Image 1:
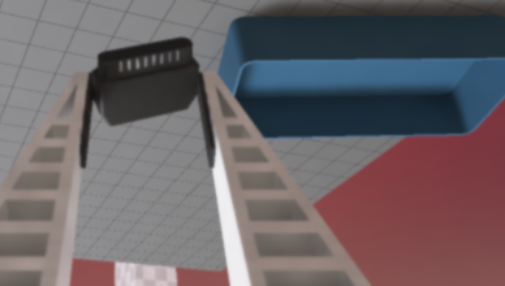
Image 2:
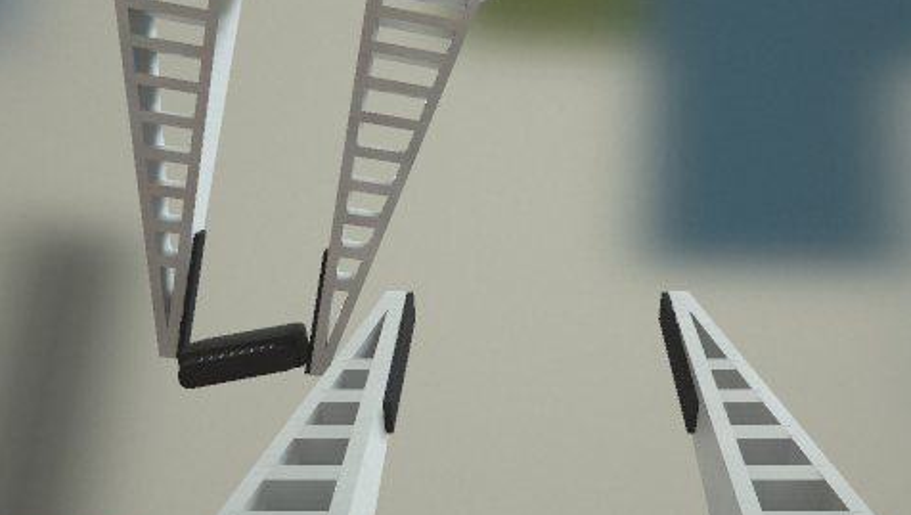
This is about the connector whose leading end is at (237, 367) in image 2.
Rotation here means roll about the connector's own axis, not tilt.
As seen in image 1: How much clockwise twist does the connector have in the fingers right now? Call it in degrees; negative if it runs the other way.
-18

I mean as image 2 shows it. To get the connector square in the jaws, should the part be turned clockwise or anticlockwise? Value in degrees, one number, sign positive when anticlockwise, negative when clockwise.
-18
